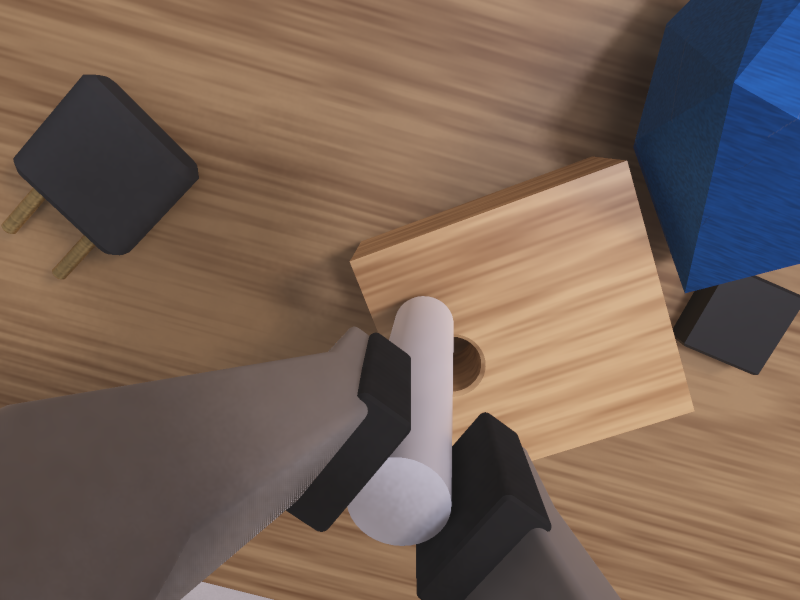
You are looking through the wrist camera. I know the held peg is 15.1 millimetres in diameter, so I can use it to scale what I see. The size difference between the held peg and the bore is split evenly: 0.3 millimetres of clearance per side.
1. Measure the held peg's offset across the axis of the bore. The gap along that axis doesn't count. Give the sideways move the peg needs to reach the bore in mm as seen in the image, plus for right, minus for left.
+6.4 mm
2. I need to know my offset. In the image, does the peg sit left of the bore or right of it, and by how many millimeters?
Left of it, 6.4 mm
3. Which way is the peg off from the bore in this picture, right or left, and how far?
Left, 6.4 mm
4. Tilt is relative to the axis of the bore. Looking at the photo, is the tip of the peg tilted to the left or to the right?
To the right.
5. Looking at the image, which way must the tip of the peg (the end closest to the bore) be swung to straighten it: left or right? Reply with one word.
left
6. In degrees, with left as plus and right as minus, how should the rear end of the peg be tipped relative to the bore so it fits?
-3°
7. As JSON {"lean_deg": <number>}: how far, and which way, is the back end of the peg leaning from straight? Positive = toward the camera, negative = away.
{"lean_deg": -3}
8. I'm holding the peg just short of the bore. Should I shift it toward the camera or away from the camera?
I should shift it away from the camera.
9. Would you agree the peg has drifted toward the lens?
Yes
